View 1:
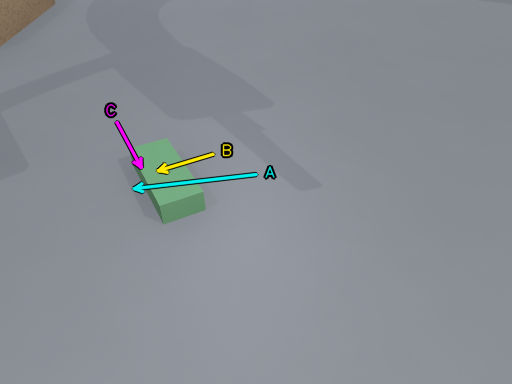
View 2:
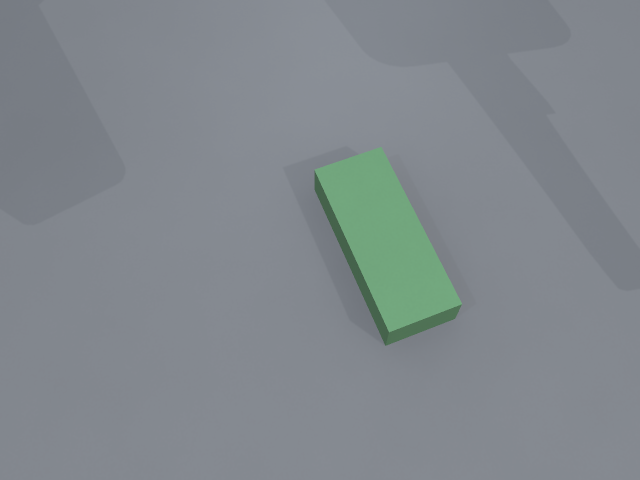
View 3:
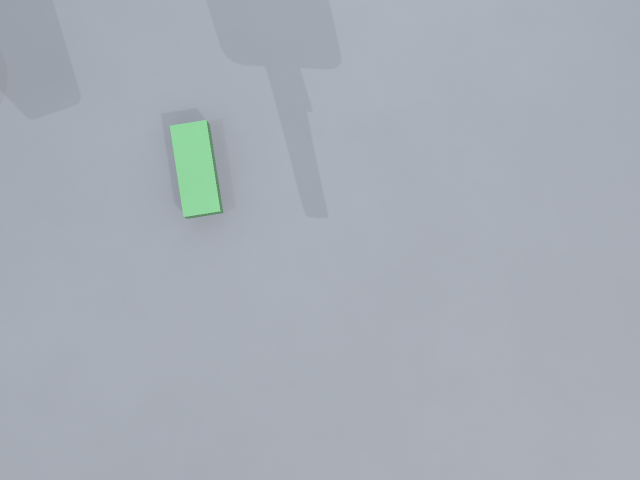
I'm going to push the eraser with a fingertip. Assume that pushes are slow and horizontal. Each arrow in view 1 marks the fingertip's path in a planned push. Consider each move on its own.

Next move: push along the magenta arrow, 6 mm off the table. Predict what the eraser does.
It slides, and turns counterclockwise by about 10° (seen from above).

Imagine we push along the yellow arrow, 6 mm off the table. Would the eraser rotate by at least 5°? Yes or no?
Yes
